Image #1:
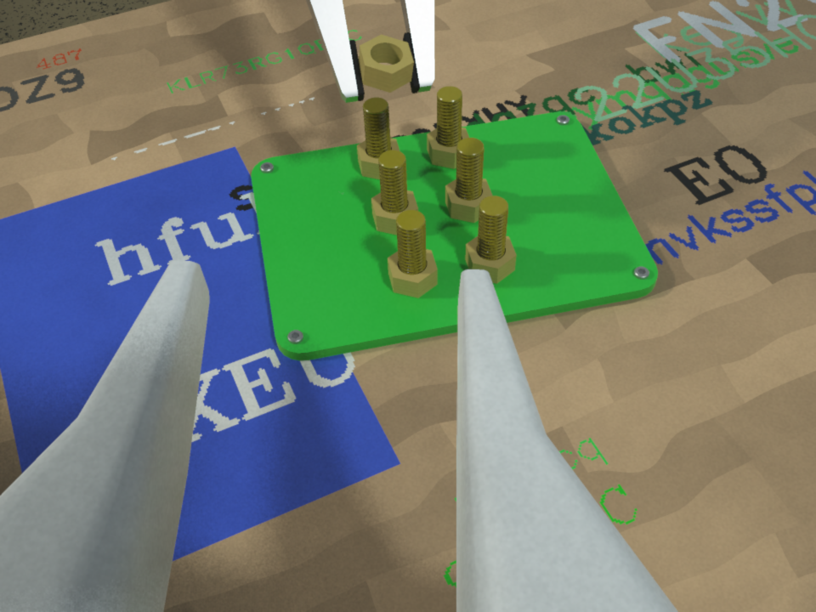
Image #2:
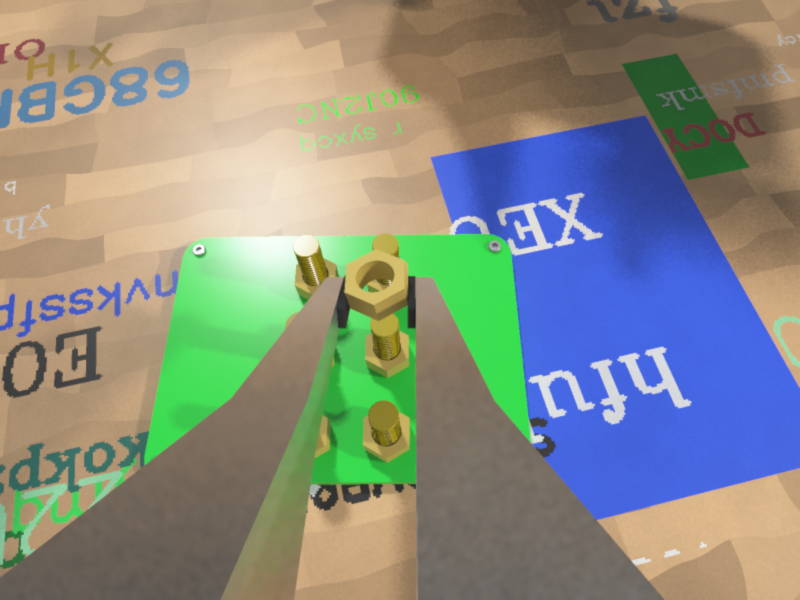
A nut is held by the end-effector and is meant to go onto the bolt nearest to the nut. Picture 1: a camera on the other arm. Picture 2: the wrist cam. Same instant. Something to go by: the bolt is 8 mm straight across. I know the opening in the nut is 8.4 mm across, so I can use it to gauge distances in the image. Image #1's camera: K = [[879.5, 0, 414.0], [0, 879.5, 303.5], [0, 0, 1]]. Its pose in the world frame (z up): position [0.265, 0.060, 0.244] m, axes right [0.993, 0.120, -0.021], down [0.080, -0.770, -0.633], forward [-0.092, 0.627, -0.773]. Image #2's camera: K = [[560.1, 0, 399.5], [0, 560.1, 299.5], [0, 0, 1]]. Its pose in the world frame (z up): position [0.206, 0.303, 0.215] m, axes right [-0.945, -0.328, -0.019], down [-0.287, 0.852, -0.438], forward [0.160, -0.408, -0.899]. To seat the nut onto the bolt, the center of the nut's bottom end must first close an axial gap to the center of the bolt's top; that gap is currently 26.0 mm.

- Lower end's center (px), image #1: (384, 73)
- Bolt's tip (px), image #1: (392, 158)
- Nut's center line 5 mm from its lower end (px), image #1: (386, 59)
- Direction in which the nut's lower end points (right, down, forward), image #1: [-0.11, 0.54, 0.83]
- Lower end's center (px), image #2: (379, 293)
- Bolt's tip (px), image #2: (384, 323)
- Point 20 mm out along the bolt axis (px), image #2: (380, 289)
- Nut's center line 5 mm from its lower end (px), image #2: (376, 281)
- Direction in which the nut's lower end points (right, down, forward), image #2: [0.12, 0.55, 0.83]
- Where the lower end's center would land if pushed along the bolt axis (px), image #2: (384, 337)
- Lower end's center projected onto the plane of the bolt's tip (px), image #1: (388, 149)
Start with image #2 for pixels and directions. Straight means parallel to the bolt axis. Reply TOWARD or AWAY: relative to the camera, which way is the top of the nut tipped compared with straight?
AWAY
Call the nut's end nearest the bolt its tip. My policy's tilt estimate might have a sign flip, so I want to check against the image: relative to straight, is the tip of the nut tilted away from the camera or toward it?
The tip is tilted toward the camera.
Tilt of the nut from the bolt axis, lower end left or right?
Right
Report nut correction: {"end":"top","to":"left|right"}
{"end":"top","to":"right"}
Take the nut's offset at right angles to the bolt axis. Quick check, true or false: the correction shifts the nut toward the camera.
False
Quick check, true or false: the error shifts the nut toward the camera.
True
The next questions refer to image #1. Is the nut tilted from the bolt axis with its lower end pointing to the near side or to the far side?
Far side
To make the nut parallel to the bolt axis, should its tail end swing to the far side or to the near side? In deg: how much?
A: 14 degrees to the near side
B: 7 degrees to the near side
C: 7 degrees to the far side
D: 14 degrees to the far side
C
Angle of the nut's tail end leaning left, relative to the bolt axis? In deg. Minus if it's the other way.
-7
